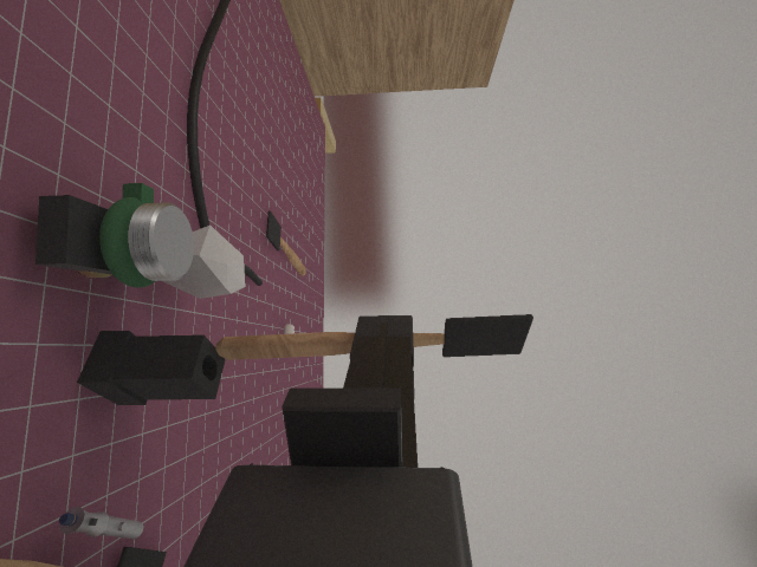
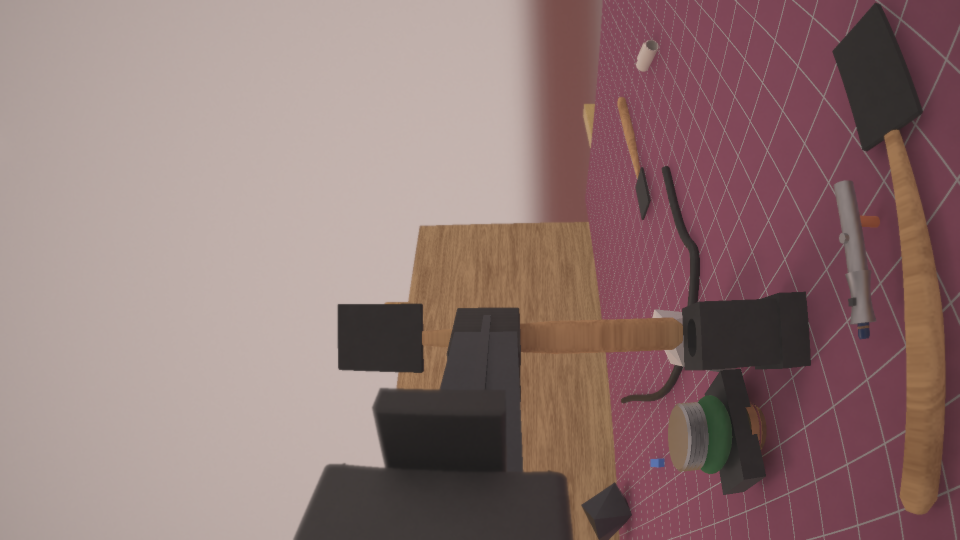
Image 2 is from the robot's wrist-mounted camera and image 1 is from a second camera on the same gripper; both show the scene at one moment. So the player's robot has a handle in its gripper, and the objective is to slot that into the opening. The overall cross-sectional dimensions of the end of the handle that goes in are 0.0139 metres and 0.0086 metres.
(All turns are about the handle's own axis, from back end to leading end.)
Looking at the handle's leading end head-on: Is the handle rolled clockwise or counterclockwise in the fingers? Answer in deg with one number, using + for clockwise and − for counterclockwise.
26
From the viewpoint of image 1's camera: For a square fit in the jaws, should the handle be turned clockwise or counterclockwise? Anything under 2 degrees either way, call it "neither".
Clockwise
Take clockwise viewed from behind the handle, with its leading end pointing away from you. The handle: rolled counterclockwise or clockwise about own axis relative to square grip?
Counterclockwise
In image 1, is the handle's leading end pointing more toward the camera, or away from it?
Away
